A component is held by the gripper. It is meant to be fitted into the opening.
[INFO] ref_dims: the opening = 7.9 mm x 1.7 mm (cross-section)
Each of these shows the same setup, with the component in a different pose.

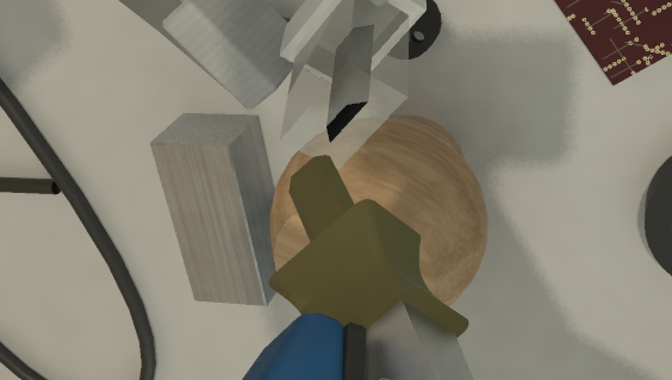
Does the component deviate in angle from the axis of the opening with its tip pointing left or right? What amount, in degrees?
left, 21°
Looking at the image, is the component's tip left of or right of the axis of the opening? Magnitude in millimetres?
left, 3.4 mm
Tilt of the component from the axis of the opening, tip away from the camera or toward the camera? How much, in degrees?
away, 7°
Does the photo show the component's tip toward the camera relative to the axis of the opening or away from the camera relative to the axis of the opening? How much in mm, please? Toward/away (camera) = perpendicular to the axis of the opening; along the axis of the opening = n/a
away, 3.4 mm
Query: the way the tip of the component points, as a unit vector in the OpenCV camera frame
[-0.43, -0.58, 0.69]
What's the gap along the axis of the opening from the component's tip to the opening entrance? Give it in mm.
5.1 mm

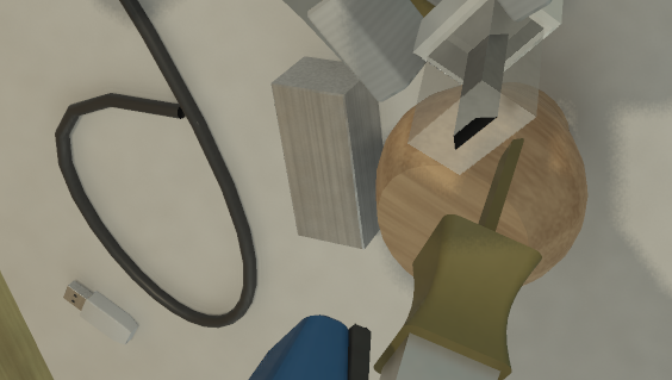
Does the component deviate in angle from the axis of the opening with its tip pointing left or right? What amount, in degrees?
right, 9°
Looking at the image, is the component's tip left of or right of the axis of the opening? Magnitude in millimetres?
right, 4.8 mm
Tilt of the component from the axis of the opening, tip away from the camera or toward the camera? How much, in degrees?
toward, 5°
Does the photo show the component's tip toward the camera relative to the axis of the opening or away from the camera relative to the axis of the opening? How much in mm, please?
toward, 2.2 mm
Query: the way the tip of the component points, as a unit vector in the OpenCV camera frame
[0.26, -0.74, 0.62]
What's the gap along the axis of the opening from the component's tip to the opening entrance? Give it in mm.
4.1 mm

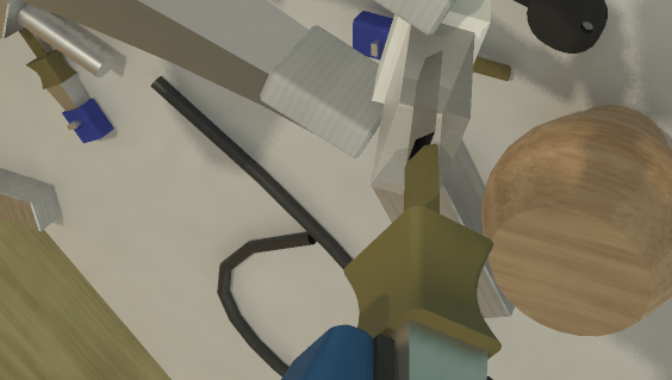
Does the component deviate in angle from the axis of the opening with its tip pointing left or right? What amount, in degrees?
left, 4°
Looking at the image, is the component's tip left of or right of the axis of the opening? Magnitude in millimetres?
0.0 mm
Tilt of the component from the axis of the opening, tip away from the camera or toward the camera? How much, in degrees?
away, 1°
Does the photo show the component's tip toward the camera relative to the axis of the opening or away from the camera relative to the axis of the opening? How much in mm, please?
0.0 mm
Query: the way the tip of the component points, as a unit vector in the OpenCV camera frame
[-0.06, -0.67, 0.74]
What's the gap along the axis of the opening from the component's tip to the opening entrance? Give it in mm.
0.3 mm

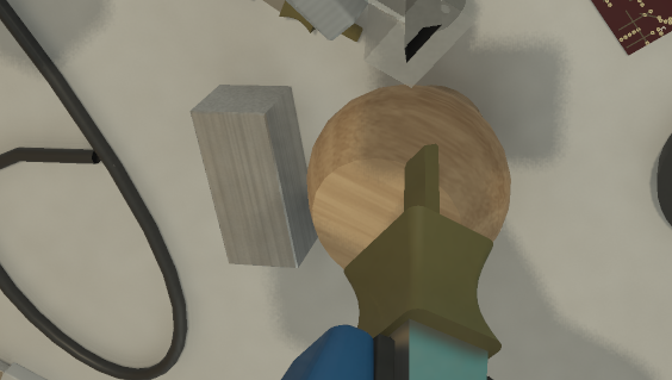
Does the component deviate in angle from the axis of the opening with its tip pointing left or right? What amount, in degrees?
0°
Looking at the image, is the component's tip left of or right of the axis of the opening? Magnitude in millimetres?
0.0 mm
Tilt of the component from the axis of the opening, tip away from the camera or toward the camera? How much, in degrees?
0°
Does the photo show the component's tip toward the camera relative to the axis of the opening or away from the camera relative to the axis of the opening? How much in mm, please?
0.0 mm
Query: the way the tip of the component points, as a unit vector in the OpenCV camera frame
[-0.06, -0.67, 0.74]
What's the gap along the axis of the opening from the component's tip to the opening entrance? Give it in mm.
21.9 mm

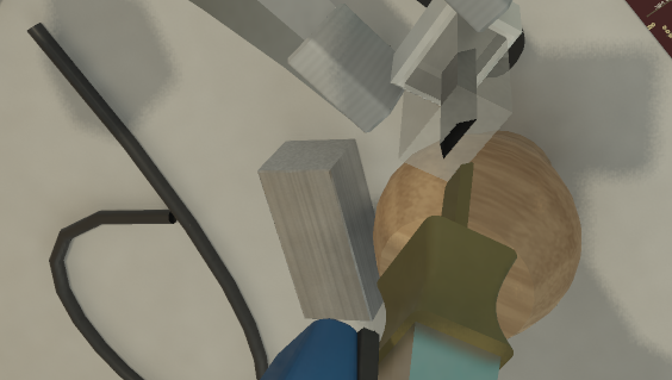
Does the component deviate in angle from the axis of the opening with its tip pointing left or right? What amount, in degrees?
right, 5°
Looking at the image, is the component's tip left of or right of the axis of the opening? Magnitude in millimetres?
right, 0.4 mm
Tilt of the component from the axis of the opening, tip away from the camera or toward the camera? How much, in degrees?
away, 3°
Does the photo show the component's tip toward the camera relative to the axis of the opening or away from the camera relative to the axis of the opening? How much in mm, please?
toward, 1.5 mm
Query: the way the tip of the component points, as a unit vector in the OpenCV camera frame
[0.05, -0.61, 0.79]
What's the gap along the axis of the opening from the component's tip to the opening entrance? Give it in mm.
8.4 mm

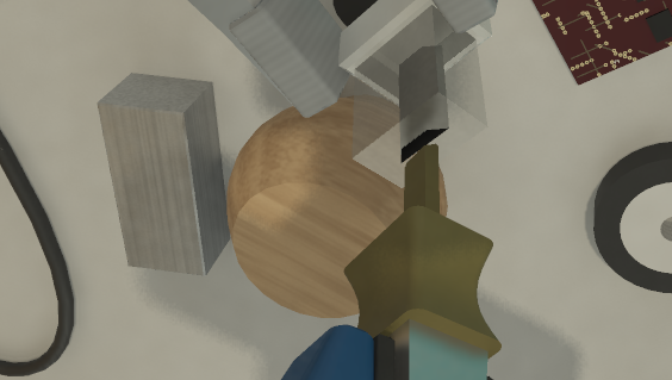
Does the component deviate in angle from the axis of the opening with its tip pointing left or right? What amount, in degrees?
right, 2°
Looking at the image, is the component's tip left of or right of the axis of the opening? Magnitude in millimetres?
left, 0.2 mm
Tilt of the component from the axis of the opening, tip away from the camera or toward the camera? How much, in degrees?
away, 3°
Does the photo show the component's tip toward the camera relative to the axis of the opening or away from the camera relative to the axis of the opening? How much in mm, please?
toward, 0.1 mm
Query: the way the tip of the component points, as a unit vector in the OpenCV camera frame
[-0.06, -0.67, 0.74]
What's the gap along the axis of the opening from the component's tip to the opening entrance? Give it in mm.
2.1 mm

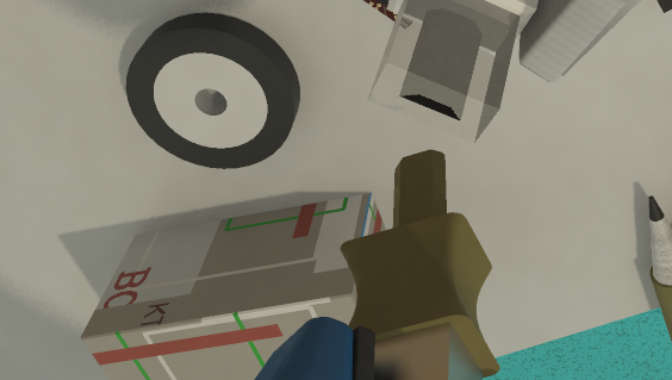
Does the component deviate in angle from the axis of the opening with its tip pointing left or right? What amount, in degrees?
left, 11°
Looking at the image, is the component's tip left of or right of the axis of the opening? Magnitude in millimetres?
0.0 mm
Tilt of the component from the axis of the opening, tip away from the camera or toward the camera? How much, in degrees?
away, 12°
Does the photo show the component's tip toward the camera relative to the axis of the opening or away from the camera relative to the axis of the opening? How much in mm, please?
away, 0.1 mm
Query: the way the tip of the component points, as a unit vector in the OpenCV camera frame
[-0.06, -0.67, 0.74]
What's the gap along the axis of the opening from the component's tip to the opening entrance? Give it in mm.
7.6 mm

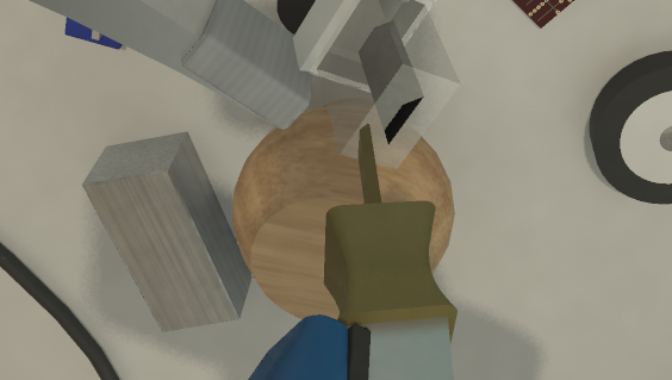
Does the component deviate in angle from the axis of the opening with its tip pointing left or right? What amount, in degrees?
right, 6°
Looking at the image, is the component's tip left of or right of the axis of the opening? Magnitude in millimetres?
left, 4.6 mm
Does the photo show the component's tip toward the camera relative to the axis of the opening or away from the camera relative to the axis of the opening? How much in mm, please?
toward, 1.5 mm
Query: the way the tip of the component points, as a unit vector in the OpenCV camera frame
[-0.21, -0.69, 0.69]
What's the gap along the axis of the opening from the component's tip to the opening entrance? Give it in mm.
2.9 mm
